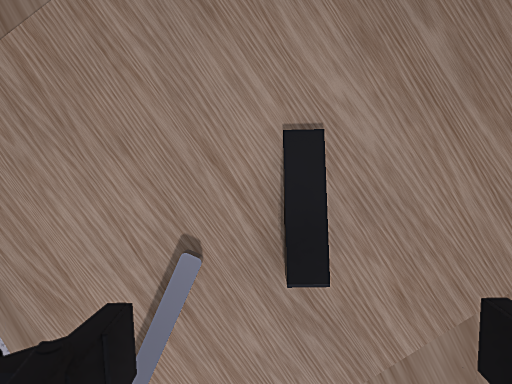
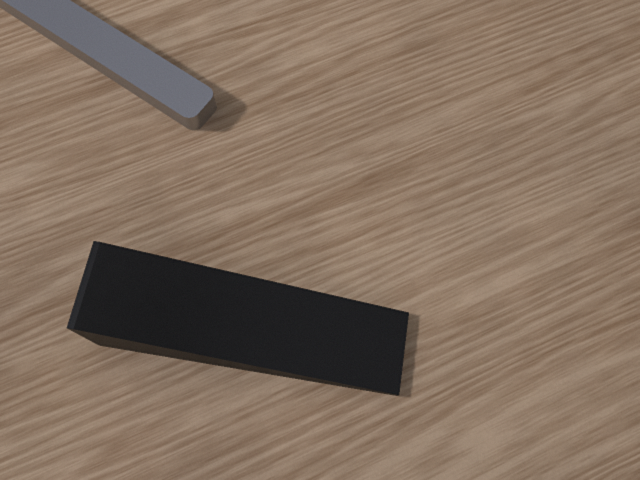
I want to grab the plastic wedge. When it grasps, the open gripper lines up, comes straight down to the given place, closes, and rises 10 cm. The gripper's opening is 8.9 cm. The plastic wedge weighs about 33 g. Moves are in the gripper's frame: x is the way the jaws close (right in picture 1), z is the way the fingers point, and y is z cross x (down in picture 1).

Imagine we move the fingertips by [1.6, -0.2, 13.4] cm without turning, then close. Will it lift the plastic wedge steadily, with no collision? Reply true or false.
false

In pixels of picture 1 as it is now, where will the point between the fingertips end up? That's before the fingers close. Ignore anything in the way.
[308, 222]

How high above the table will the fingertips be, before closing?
2.7 cm

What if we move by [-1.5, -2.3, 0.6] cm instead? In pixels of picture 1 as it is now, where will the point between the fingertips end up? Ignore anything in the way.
[245, 244]

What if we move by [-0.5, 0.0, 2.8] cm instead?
[280, 296]
